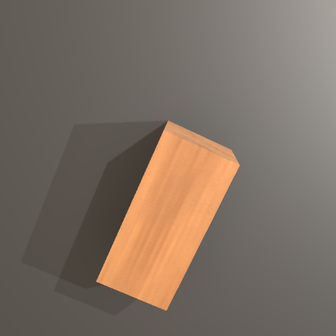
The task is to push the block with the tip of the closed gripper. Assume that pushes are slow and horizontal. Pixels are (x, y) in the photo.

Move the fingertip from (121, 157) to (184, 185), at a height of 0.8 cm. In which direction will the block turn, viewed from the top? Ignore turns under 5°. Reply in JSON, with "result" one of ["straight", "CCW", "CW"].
{"result": "CW"}
